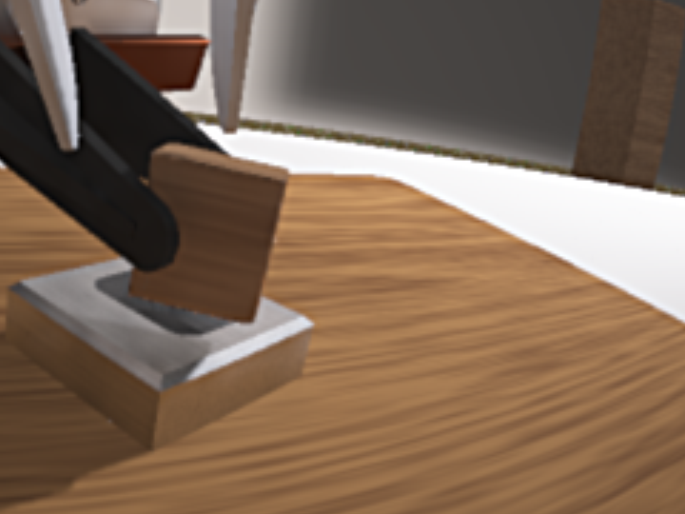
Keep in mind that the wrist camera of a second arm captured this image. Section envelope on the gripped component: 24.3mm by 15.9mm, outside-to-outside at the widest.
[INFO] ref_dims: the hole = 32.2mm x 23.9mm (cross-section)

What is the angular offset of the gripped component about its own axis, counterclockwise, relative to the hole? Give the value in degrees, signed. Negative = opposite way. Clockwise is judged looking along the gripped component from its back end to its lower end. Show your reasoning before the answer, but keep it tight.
Across its lower end, its midline runs from (136, 282) to (257, 312)
Matched to the hole, that would run from (153, 275) to (244, 321)
So it's rolled about 32° counterclockwise
=> +32
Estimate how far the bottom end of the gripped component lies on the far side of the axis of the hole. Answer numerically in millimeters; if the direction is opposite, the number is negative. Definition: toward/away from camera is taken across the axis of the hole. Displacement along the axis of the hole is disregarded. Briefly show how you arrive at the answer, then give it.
Lower end at (196, 297), hole at (171, 297)
Gap along the axis ≈ 8.2 mm
Pushed straight in, it lands at (190, 334)
Its miss has a component of 34.1 px towards the camera
Scale that way ≈ 2.07 px/mm
Offset = 34.1 / 2.07 = 16.5 mm
=> -16.5
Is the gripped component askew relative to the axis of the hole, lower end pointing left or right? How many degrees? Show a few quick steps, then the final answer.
Lower end at (196, 297)
20 mm back along its center line: (216, 197)
If it were straight, that would be at (210, 198)
The difference has a component of 6.0 px right
At about 5.41 px/mm, that's 6.0 / 5.41 = 1.1 mm
Its back end leans asin(1.1 / 20) = 3° that way, so its lower end points left
=> 3° left
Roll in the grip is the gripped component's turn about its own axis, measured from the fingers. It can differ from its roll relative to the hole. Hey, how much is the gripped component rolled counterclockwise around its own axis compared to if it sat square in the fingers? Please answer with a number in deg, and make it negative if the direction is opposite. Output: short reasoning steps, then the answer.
Across its lower end, its midline runs from (136, 282) to (257, 312)
Square in the fingers, that would run from (153, 275) to (244, 321)
So it's rolled about 32° counterclockwise
=> +32
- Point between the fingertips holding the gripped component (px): (221, 239)
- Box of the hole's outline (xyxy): [83, 262, 261, 341]
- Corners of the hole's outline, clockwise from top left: (83, 281), (159, 262), (261, 312), (185, 341)
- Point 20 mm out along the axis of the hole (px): (182, 211)
